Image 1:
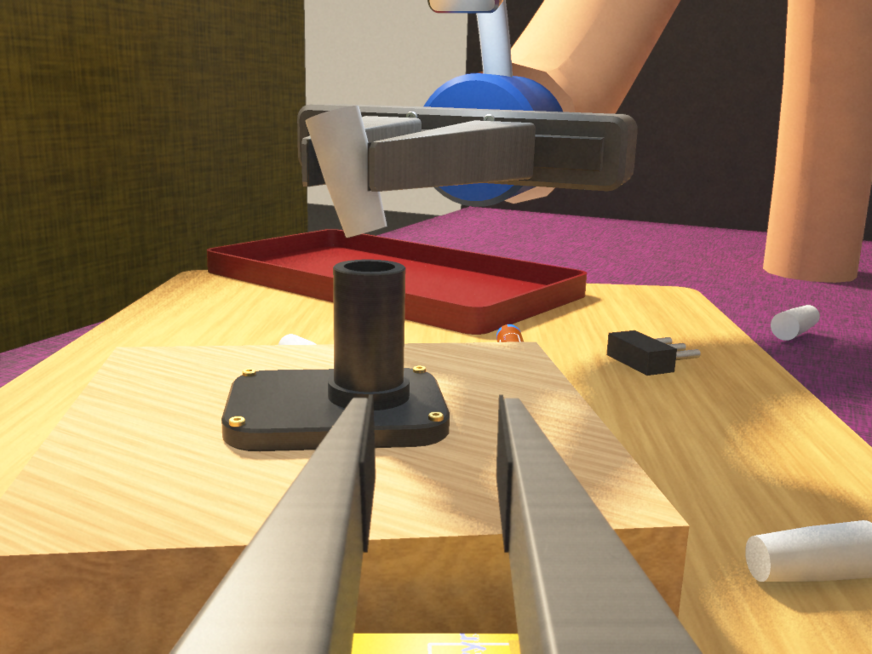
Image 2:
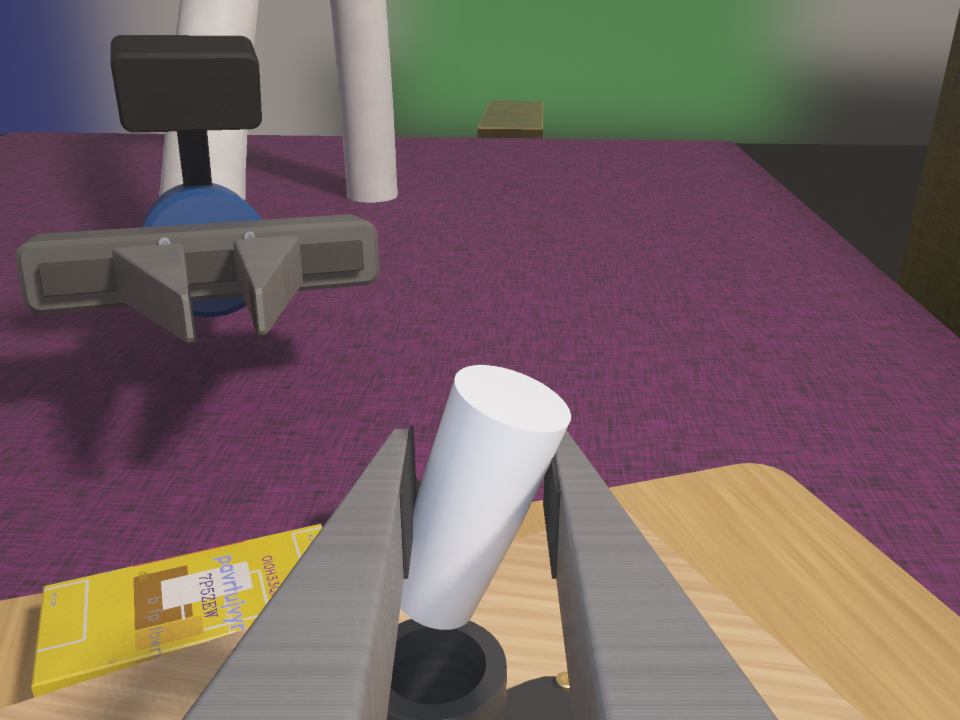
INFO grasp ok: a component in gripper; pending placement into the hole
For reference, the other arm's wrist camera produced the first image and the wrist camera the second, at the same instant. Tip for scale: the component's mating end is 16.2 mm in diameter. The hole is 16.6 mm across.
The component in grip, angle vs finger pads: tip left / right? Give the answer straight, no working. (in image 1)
right
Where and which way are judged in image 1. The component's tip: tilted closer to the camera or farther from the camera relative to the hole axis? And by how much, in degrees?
8.0° closer
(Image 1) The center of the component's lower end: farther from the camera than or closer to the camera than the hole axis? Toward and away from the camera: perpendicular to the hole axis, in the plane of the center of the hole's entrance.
closer
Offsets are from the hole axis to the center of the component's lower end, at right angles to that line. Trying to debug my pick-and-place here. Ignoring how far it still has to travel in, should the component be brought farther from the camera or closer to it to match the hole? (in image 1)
Farther
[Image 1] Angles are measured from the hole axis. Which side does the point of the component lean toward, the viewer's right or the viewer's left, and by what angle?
The viewer's right, 16.6°
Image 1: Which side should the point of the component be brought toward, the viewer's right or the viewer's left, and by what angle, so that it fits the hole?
The viewer's left, 16.6°
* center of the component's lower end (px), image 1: (366, 231)
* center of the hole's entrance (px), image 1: (369, 266)
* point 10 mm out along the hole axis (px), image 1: (369, 235)
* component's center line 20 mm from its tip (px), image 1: (348, 169)
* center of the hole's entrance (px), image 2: (434, 663)
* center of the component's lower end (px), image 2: (434, 597)
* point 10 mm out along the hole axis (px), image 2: (433, 615)
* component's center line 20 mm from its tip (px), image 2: (473, 497)
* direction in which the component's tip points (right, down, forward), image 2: [-0.32, 0.86, 0.40]
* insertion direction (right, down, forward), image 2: [0.00, 0.91, 0.42]
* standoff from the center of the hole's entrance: 11.5 mm
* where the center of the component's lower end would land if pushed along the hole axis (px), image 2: (435, 652)
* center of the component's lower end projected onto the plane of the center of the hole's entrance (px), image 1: (366, 267)
